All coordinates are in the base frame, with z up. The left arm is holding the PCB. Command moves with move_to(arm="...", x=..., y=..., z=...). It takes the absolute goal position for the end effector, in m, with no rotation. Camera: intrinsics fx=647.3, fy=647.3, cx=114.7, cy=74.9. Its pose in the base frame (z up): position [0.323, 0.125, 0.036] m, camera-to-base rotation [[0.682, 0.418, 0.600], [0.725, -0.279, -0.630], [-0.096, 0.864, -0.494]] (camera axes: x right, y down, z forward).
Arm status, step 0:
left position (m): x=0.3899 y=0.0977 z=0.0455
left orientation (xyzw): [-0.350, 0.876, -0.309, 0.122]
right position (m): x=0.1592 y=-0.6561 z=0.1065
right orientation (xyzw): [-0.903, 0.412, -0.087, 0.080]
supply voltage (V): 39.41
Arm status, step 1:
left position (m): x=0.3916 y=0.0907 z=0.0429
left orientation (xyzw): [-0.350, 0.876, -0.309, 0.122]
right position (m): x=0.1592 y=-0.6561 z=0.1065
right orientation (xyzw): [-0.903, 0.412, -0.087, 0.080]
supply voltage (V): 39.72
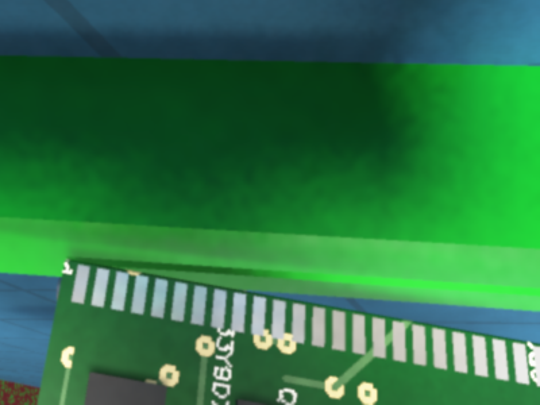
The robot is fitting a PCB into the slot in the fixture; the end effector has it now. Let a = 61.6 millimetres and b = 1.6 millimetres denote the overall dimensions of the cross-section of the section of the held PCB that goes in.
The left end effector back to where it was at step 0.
move_to(arm="left", x=0.3899, y=0.0977, z=0.0455)

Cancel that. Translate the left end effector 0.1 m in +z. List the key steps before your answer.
Now at x=0.3916 y=0.0907 z=0.0429
Move by x=0.0000 y=0.0000 z=0.1000
x: 0.3916 + 0.0000 = 0.3916
y: 0.0907 + 0.0000 = 0.0907
z: 0.0429 + 0.1000 = 0.1429
=> move_to(arm="left", x=0.3916, y=0.0907, z=0.1429)
